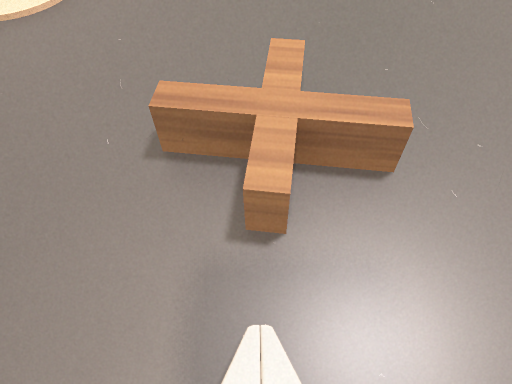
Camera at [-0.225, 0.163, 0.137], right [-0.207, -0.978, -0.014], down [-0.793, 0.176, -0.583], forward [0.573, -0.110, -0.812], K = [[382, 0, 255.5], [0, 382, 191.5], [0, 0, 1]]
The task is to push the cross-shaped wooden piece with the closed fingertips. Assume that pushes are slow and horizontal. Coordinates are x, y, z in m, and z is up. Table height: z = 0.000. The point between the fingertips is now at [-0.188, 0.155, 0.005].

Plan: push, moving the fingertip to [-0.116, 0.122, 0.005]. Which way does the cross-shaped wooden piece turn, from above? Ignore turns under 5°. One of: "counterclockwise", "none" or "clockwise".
counterclockwise

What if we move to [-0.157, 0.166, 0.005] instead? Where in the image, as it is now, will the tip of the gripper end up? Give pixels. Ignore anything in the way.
[214, 253]

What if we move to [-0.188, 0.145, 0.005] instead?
[289, 322]
